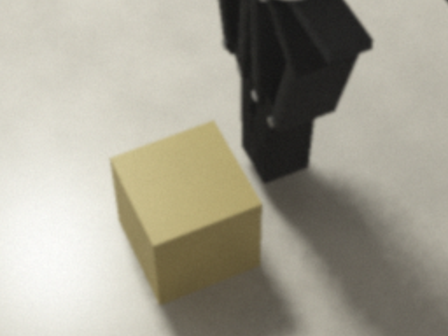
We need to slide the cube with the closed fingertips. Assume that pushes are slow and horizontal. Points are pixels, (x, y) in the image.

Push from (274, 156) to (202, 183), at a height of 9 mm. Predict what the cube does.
It slides, and turns counterclockwise by about 10° (seen from above).
